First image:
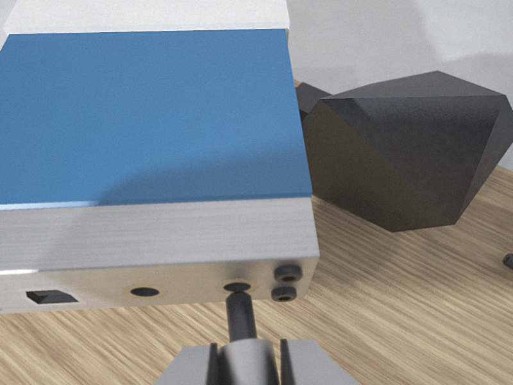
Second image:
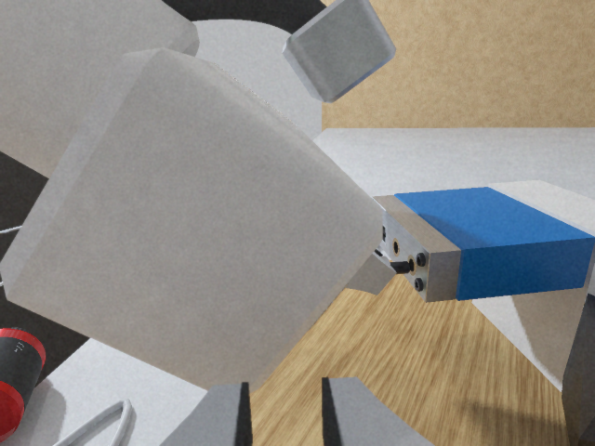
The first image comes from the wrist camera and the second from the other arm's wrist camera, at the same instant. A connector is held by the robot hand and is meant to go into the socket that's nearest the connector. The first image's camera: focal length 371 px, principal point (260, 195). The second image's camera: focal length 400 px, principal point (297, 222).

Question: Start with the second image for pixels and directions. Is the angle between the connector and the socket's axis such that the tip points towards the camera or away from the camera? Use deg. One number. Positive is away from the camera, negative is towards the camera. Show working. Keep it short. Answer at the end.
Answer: Tip at (408, 267)
10 mm back along its center line: (387, 268)
If it were straight, that would be at (386, 269)
The difference has a component of 0.9 px towards the camera
At about 0.74 px/mm, that's 0.9 / 0.74 = 1.2 mm
Its back end leans asin(1.2 / 10) = 7° that way, so its tip points away from the camera
Answer: 7
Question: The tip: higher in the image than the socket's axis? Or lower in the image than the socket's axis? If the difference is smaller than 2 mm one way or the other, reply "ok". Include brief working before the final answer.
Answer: Tip at (408, 267), socket at (411, 265)
Gap along the axis ≈ 1.5 mm
Pushed straight in, it lands at (411, 267)
Its miss has a component of 1.8 px down in the image
Scale that way ≈ 2.3 px/mm
Offset = 1.8 / 2.3 = 0.8 mm
Answer: ok
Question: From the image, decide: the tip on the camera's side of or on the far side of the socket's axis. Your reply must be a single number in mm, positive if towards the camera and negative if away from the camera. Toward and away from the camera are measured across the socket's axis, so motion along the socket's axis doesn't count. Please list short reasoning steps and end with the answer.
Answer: The second image: tip at (408, 267), socket at (411, 265)
The first image: tip at (237, 295), socket at (237, 287)
Let g be the gap along the axis, d the offset away from the second image's camera, and s the offset downward in the second image
s ≈ 0.8 mm
In the second image it looks 1.5 mm out along the axis: 0.93 g + 0.37 d = 1.5
In the first image it looks 0.1 mm across the axis (right is positive): -0.86 d + 0.51 s = 0.1
Solving: g = 1.5 mm, d = 0.4 mm
Answer: -0.4
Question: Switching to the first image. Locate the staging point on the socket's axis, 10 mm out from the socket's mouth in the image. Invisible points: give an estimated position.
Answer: (238, 336)
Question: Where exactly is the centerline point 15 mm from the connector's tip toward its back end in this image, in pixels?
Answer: (247, 371)
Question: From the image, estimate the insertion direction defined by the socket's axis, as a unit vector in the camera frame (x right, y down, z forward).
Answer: [-0.06, -0.83, 0.55]
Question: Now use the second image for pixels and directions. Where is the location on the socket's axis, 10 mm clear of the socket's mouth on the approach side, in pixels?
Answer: (389, 267)
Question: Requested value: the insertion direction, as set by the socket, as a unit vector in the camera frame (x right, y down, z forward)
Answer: [0.99, -0.08, 0.11]
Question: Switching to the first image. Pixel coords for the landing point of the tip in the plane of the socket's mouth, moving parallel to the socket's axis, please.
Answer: (237, 288)
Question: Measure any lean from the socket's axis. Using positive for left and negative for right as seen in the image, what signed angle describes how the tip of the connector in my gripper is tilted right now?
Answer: 5°
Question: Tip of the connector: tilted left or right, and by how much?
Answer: Left by 5°
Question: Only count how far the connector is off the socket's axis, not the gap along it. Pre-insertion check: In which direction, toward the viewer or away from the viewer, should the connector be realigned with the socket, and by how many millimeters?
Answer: Toward the viewer, 0.8 mm
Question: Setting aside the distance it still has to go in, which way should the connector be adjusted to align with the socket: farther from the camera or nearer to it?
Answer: Nearer
